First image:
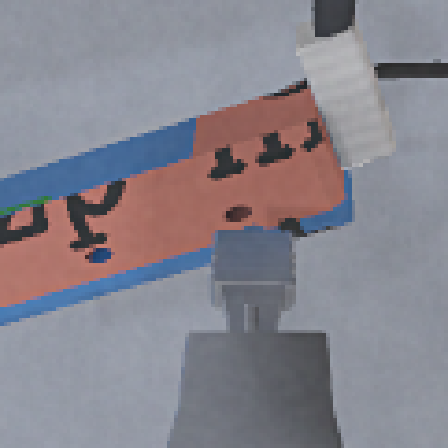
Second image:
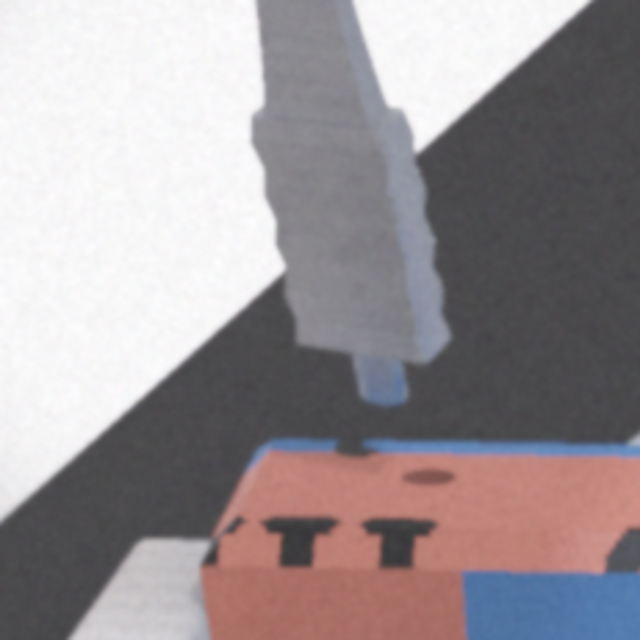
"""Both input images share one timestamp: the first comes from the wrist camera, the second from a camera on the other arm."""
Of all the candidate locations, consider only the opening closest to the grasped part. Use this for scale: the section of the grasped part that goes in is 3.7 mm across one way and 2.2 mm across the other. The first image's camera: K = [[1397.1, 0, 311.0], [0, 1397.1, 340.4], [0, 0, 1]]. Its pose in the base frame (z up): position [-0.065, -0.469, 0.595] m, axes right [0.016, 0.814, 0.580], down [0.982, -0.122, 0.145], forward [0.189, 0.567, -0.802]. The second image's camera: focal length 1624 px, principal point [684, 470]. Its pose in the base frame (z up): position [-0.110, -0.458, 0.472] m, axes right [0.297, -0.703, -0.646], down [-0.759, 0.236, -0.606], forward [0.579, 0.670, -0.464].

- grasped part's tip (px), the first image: [254, 231]
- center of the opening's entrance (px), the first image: [237, 214]
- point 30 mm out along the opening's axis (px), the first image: [227, 329]
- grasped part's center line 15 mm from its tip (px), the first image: [253, 273]
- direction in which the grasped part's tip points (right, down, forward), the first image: [-0.03, -0.43, 0.90]
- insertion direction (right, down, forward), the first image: [0.00, -0.55, 0.83]
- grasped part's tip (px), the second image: [384, 396]
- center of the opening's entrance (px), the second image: [428, 477]
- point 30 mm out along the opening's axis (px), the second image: [398, 78]
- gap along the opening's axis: 6.6 mm
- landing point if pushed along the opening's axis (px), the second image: [391, 476]
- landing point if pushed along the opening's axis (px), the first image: [256, 208]
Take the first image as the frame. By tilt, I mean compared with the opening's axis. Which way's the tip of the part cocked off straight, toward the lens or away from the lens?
Away
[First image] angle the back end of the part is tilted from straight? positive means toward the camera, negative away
+8°
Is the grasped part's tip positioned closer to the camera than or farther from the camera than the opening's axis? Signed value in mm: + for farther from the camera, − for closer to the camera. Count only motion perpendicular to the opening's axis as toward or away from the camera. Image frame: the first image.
-1.1
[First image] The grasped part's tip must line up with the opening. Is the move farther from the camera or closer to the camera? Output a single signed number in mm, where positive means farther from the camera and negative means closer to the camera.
1.1
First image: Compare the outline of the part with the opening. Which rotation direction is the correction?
Counterclockwise
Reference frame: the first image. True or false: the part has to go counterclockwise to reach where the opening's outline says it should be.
True.
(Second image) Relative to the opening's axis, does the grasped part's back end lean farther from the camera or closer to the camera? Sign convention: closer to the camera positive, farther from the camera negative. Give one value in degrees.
6
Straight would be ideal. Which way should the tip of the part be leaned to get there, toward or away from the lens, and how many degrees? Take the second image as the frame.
Toward the lens, 6°
